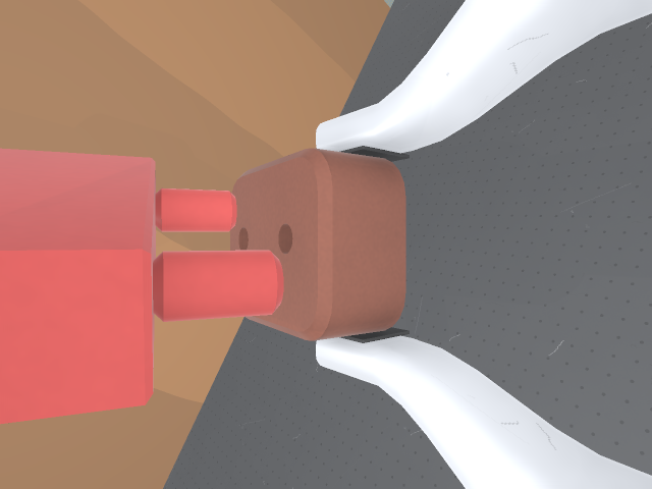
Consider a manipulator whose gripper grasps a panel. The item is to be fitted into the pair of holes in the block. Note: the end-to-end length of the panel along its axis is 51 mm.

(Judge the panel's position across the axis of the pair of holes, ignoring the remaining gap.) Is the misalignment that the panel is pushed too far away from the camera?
No

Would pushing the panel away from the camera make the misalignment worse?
No

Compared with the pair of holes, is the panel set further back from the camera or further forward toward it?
Further forward

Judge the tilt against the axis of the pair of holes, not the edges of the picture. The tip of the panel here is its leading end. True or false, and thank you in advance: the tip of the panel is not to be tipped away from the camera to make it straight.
False

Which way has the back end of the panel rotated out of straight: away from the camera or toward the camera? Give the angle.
Away from the camera, 12.0°

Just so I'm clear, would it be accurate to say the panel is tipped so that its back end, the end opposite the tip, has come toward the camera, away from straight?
No
